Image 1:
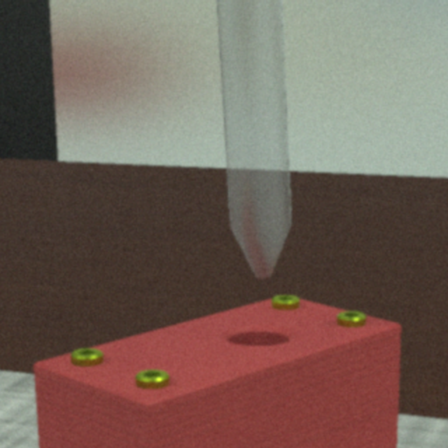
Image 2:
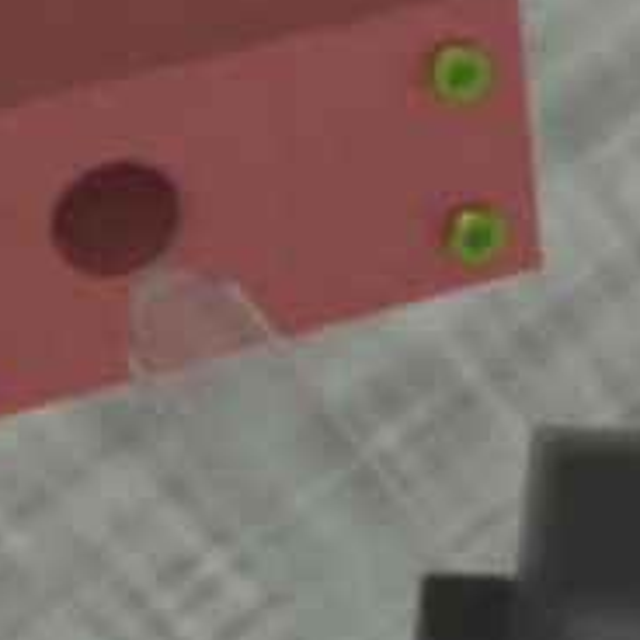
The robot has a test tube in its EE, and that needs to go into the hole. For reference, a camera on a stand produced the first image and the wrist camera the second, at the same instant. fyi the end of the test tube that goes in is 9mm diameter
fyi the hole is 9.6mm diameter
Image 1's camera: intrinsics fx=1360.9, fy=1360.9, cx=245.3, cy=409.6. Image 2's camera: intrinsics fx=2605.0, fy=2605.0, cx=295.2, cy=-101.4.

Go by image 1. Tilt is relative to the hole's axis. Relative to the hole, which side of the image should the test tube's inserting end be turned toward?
Left
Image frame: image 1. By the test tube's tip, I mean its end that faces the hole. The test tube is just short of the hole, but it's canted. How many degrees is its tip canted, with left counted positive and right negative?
-2.6°
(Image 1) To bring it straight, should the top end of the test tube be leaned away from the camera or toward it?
Lean it 6.1 degrees away from the camera.
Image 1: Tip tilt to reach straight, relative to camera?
6.1° toward the camera.
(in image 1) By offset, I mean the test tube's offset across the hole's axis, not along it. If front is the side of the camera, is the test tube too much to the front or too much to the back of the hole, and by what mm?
Too much to the front, 1.0 mm.
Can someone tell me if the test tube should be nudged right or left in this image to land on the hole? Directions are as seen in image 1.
It should be nudged left.
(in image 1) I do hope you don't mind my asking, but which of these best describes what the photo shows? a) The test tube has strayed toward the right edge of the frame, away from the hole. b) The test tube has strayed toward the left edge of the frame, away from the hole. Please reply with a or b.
a
